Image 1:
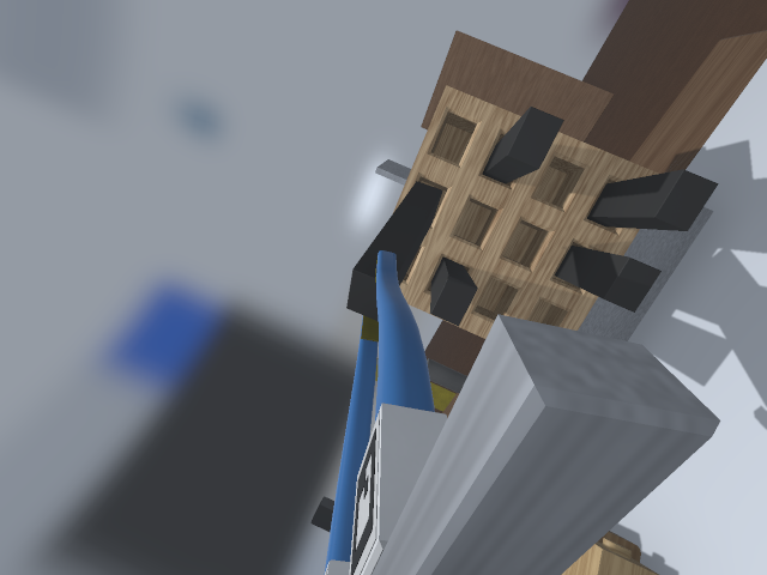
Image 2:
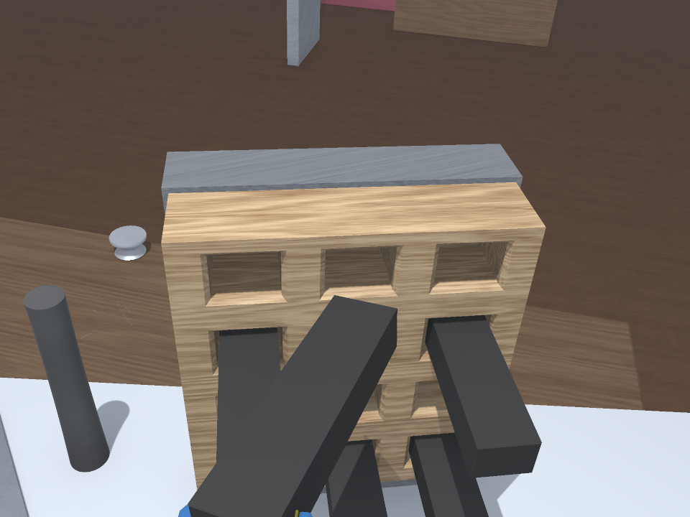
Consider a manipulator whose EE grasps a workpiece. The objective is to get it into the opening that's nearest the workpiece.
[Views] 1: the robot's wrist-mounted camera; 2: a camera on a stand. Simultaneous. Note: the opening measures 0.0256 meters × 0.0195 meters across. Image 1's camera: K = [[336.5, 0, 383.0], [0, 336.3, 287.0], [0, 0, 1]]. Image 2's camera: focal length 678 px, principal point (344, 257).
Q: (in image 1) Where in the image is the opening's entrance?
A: (425, 201)
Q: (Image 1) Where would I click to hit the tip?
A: (424, 202)
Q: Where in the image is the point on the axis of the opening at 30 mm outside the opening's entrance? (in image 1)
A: (425, 198)
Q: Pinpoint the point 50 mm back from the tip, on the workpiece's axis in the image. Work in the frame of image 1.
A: (397, 247)
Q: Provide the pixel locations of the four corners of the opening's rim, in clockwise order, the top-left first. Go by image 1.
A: (420, 175), (448, 187), (431, 225), (404, 213)
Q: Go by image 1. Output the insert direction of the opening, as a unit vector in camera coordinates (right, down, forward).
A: [0.14, -0.20, 0.97]
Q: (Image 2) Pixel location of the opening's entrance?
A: (360, 273)
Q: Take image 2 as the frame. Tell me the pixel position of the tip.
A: (366, 320)
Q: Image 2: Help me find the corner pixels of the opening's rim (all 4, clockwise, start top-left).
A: (326, 253), (397, 249), (393, 292), (324, 296)
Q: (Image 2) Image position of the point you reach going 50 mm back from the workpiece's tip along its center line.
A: (302, 425)
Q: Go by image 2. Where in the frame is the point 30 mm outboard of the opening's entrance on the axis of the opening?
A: (374, 329)
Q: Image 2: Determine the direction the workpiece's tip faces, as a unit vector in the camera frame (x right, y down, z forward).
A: [0.37, -0.51, 0.78]
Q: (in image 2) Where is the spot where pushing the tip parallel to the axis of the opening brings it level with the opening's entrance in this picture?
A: (355, 274)
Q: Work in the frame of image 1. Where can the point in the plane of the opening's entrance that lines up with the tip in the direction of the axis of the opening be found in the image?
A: (425, 204)
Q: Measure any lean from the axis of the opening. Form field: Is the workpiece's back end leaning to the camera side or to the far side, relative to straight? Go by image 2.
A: The back end leans 9.8° to the camera side.
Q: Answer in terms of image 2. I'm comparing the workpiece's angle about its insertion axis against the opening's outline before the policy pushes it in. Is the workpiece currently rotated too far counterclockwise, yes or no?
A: Yes.
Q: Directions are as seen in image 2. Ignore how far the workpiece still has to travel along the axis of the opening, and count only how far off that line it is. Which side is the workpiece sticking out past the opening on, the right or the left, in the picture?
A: left
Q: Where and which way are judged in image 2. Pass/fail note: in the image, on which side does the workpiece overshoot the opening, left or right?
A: Left
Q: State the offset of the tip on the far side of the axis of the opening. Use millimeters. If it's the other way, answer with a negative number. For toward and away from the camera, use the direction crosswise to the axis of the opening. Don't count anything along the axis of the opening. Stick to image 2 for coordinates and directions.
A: 0.1
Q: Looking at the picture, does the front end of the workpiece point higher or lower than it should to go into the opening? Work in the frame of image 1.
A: higher
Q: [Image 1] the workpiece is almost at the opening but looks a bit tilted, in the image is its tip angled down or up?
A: its tip is angled up.
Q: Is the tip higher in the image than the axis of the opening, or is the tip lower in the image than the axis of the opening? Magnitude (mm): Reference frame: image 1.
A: Lower, 2.0 mm
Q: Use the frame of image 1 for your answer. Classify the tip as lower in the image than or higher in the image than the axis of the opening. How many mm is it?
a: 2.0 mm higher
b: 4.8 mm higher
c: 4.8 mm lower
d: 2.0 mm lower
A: d
